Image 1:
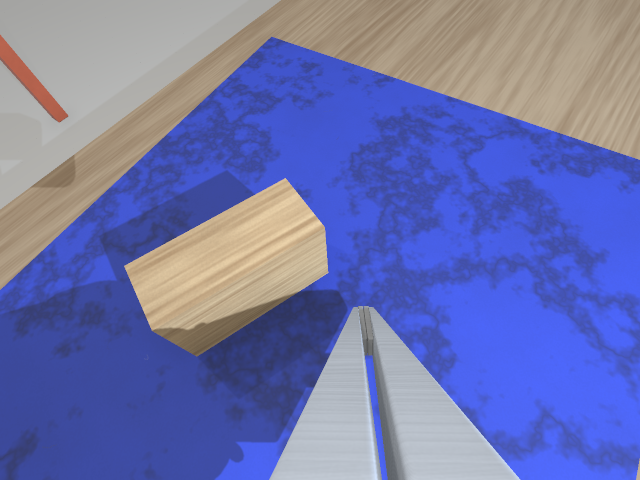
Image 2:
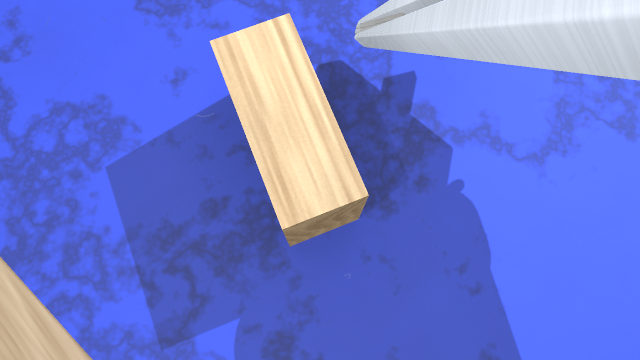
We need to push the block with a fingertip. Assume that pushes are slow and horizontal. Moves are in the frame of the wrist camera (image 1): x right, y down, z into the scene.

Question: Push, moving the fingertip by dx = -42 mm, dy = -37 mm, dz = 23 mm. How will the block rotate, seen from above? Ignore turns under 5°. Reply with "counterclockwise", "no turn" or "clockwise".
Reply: counterclockwise
